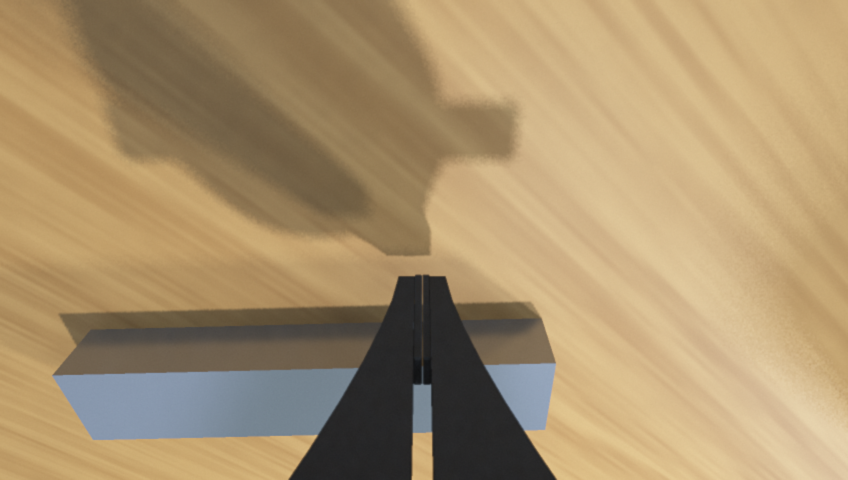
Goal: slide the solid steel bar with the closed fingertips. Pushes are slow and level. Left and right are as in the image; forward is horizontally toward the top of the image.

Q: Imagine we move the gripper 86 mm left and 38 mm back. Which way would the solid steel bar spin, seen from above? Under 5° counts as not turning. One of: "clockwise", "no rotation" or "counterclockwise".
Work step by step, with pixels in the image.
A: The push goes from [422, 286] to [174, 373].
In the image, it goes mostly left.
The center of mass is at [316, 379]. Projected to the push's height, it's at [314, 388].
The push's line passes above the center of mass.
Pushing left, above the center of mass, turns it counterclockwise.
Answer: counterclockwise

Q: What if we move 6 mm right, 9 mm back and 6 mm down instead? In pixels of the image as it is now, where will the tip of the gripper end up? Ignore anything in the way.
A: [439, 297]

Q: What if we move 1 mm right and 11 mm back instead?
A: [424, 314]

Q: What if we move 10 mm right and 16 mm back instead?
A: [452, 324]

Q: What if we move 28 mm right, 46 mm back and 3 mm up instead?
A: [500, 394]
